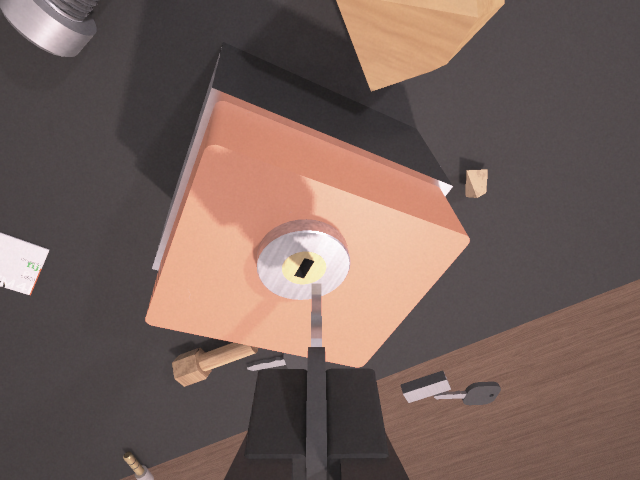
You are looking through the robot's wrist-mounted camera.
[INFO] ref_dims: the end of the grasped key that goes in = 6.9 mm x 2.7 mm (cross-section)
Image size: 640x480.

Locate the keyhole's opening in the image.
(304, 268)
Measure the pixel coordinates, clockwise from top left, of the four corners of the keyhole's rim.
(304, 257), (314, 260), (303, 278), (293, 275)
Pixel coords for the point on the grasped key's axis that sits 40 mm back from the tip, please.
(316, 429)
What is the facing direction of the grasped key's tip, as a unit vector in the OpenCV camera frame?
[-0.01, -0.66, 0.75]
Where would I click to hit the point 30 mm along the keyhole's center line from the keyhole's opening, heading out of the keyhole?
(313, 355)
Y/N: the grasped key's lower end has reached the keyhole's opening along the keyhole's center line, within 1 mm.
no
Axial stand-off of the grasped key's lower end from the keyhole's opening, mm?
7 mm
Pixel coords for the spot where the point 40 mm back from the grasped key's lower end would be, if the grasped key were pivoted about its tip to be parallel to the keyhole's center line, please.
(334, 424)
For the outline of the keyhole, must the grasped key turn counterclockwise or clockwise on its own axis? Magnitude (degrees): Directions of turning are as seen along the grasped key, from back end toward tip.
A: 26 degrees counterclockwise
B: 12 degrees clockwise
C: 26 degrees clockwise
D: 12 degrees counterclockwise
C
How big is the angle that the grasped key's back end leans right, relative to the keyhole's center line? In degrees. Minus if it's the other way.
-6
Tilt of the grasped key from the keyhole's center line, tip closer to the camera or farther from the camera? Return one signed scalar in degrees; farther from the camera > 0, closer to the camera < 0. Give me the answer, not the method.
-2
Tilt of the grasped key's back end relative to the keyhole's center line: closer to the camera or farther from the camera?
farther
